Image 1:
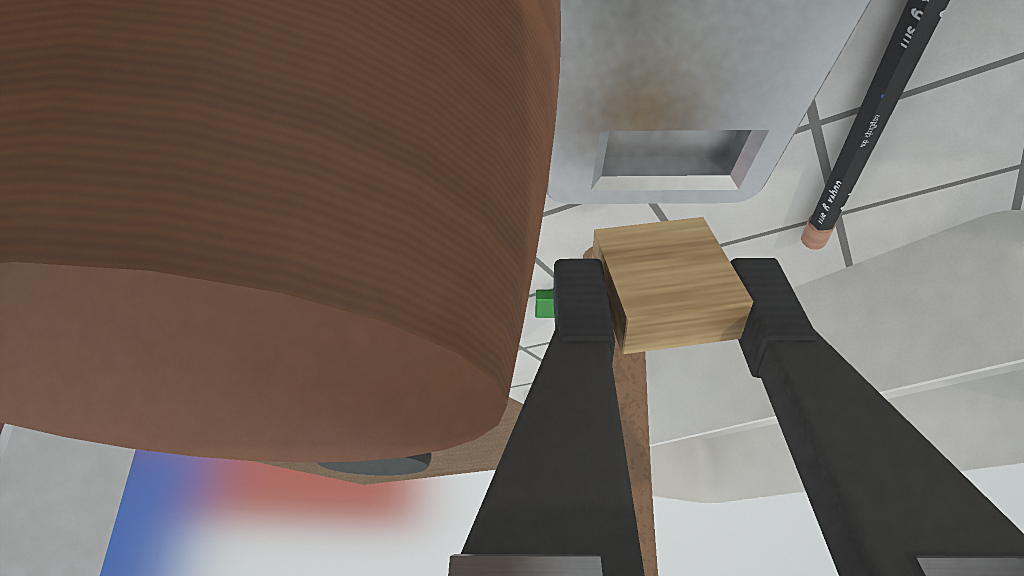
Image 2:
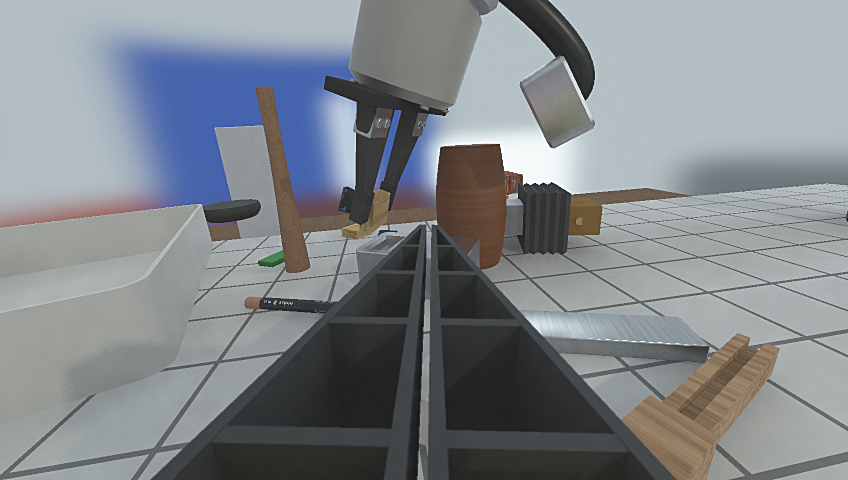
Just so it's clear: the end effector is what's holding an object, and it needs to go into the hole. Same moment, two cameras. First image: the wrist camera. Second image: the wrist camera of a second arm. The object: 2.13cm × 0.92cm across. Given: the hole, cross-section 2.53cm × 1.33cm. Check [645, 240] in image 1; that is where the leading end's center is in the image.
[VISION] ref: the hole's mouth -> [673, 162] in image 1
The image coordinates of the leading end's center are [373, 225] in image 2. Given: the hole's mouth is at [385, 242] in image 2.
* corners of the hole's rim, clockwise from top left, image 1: [610, 138], [754, 137], [731, 183], [601, 184]
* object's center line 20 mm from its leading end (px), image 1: [679, 314]
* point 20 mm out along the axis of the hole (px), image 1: [687, 255]
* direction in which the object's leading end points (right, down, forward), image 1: [-0.13, -0.69, 0.71]
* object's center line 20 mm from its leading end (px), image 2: [376, 200]
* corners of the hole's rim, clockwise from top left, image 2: [367, 247], [386, 236], [402, 237], [385, 249]
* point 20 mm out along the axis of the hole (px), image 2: [383, 214]
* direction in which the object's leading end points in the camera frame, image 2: [-0.19, 0.84, 0.52]
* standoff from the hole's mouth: 0.0102 m
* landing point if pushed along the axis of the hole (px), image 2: [374, 239]
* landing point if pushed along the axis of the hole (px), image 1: [641, 197]

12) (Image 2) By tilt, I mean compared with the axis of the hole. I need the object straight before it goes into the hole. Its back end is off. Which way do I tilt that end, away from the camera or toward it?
Away from the camera.

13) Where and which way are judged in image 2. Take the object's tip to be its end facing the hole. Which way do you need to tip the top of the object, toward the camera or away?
away

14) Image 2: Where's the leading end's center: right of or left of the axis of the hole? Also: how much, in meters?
left, 0.0074 m

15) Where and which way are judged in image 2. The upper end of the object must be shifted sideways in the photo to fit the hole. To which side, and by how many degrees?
Left, 11.3°

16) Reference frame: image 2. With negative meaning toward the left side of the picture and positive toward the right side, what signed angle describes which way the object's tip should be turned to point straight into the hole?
+11.3°

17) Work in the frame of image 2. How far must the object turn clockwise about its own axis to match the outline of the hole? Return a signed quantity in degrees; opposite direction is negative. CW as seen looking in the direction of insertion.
0.0

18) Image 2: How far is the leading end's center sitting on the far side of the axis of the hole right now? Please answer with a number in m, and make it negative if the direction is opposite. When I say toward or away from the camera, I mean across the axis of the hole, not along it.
+0.0094

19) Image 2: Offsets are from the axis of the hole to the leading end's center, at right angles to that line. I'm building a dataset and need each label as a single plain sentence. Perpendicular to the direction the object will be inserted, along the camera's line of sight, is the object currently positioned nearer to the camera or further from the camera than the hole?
It is positioned further from the camera.
